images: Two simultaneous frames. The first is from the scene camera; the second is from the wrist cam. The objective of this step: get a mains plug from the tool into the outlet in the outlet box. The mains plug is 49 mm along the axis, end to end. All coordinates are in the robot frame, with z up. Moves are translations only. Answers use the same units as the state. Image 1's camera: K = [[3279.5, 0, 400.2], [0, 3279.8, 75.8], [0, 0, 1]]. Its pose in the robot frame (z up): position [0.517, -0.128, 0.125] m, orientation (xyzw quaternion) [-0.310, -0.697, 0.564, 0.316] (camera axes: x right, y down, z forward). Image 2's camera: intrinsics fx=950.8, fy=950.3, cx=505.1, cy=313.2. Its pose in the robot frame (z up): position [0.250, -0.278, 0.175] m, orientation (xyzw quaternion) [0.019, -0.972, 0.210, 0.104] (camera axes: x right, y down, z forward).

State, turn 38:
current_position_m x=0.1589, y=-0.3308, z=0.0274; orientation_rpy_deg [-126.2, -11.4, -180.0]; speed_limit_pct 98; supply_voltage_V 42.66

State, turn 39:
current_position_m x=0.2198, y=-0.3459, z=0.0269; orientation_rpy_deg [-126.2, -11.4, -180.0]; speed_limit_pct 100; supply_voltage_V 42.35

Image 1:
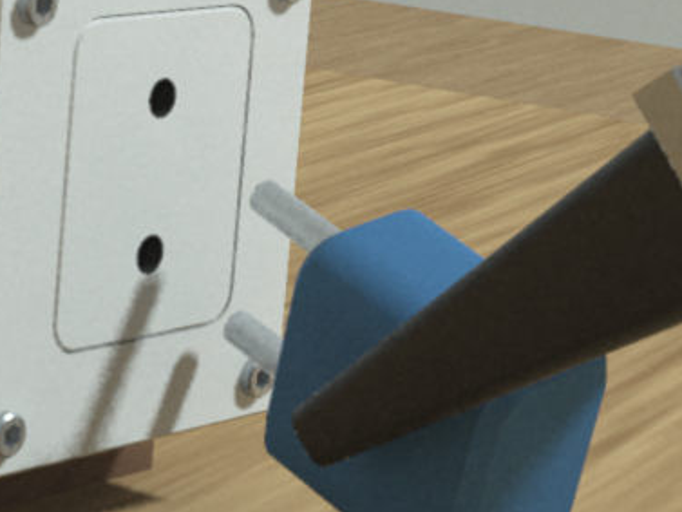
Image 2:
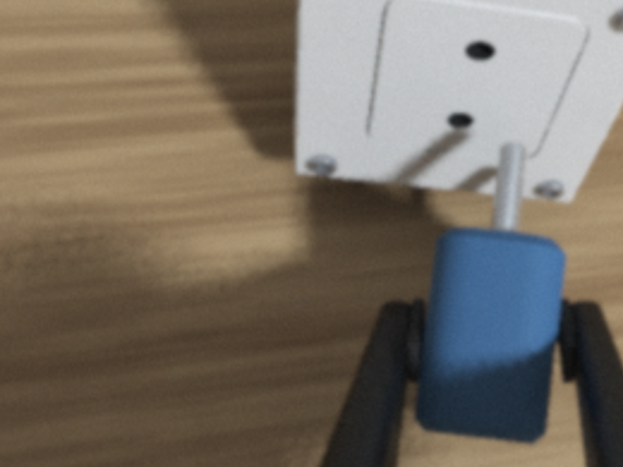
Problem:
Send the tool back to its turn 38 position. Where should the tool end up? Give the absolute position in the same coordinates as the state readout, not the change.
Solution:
x=0.1589, y=-0.3308, z=0.0274

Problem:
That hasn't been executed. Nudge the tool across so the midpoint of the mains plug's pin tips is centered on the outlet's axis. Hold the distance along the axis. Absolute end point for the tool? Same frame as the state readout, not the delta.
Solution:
x=0.2295, y=-0.3459, z=0.0367
